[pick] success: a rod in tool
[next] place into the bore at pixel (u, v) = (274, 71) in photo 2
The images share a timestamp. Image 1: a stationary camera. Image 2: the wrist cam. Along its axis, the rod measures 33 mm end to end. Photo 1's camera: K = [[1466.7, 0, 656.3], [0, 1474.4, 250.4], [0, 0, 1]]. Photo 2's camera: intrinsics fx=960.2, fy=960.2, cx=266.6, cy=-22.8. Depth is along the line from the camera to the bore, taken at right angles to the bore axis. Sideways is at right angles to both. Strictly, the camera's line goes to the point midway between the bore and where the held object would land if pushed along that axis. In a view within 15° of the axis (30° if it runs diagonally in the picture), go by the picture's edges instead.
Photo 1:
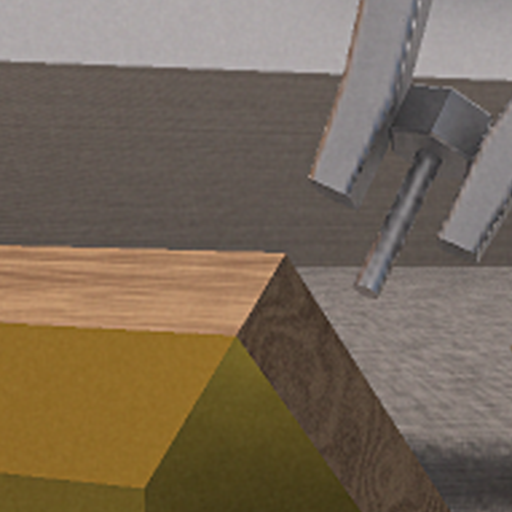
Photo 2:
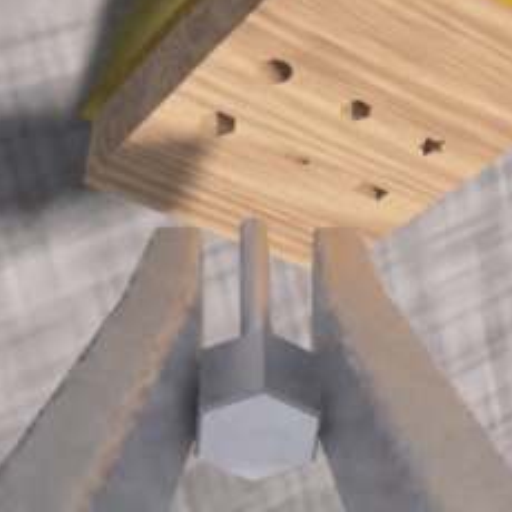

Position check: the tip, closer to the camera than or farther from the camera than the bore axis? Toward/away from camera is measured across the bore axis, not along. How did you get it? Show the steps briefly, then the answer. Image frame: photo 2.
Photo 2: tip at (253, 228), bore at (274, 71)
Photo 1: tip at (365, 291), bore at (294, 359)
Let g be the gap along the axis, d the offset away from photo 2's camera, and s the offset to the right in photo 2
s ≈ -3.0 mm
In photo 2 it looks 21.7 mm out along the axis: 0.75 g + 0.67 d + 0.01 s = 21.7
In photo 1 it looks 13.5 mm out along the axis: 0.87 g - 0.48 d - 0.06 s = 13.5
Solving: g = 20.5 mm, d = 9.5 mm
Answer: farther
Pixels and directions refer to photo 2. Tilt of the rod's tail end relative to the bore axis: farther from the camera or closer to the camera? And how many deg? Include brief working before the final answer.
If it were straight, the rod would be seen about 57° from end-on
It's seen about 42° from end-on
Its tail end leans 57 - 42 = 15° closer to the camera, so its tip points farther from the camera
Answer: closer, 15°
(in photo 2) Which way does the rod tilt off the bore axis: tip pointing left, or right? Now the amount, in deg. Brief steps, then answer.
Tip at (253, 228)
30 mm back along its center line: (257, 415)
If it were straight, that would be at (251, 453)
The difference has a component of 6.0 px right
At about 8.77 px/mm, that's 6.0 / 8.77 = 0.7 mm
Its tail end leans asin(0.7 / 30) = 1° that way, so its tip points left
Answer: left, 1°
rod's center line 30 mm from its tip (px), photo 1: (444, 125)
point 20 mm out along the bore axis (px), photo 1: (355, 250)
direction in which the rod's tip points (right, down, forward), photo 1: [-0.33, 0.85, -0.40]
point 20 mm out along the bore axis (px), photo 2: (275, 184)
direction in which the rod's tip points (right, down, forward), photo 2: [-0.03, -0.47, 0.88]
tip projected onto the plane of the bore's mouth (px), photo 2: (254, 113)
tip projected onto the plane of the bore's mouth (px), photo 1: (305, 402)
